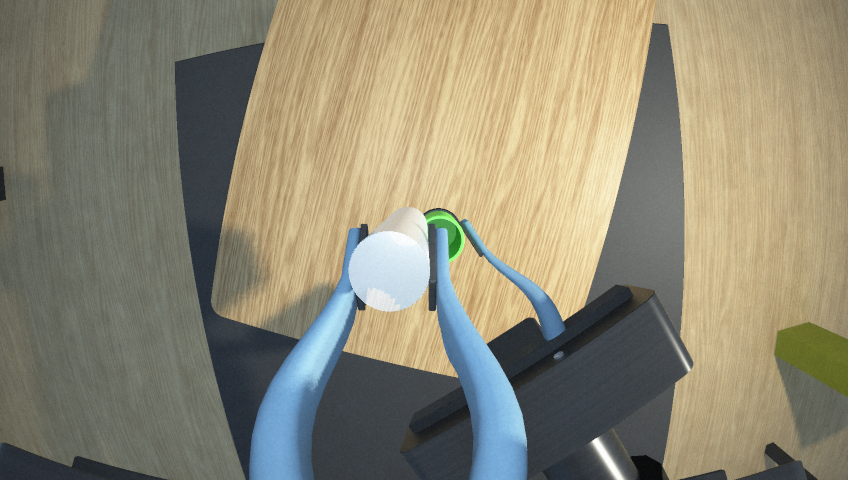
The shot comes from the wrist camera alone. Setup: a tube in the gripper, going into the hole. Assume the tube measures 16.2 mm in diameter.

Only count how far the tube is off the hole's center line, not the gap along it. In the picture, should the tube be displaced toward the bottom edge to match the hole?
Yes
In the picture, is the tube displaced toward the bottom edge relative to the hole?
No
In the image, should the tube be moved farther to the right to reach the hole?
Yes
